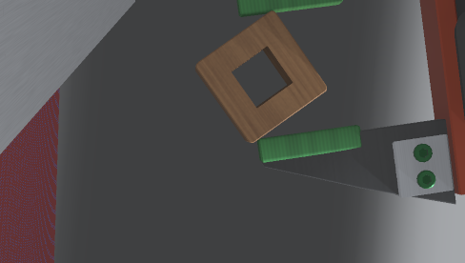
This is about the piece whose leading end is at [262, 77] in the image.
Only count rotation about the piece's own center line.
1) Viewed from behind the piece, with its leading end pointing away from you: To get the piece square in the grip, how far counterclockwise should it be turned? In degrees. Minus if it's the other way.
27.3
